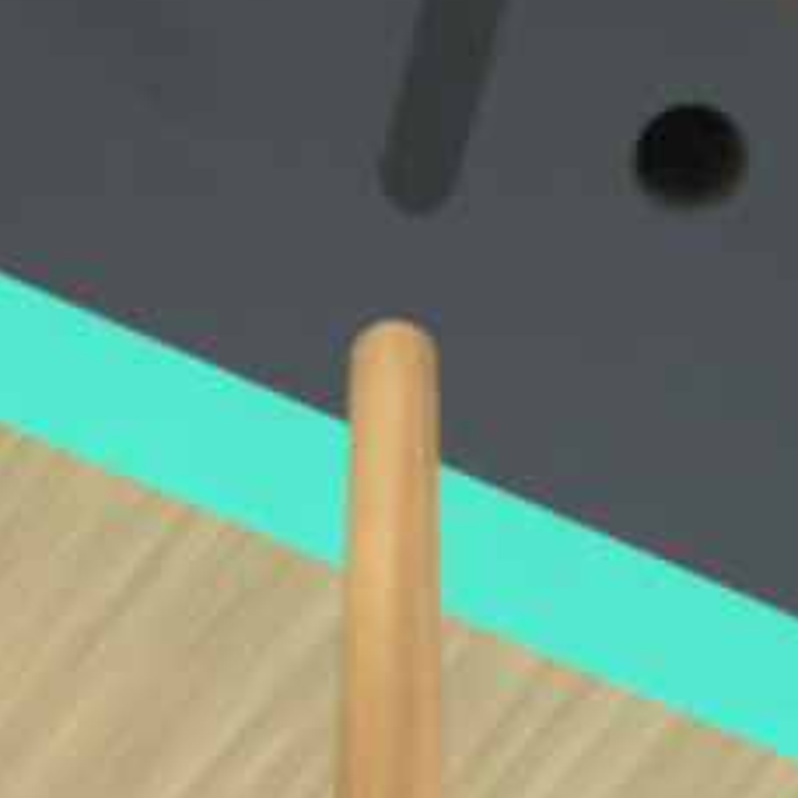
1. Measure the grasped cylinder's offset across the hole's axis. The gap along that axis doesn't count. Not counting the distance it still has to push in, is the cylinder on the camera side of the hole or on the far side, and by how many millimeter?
On the far side, 4.6 mm.

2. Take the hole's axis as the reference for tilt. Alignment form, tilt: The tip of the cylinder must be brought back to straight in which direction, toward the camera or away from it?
The tip must be brought back 13.9° away from the camera.

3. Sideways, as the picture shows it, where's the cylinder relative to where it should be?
Too far left

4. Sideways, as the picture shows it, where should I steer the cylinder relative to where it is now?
Further right

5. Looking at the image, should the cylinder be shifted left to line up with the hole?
No
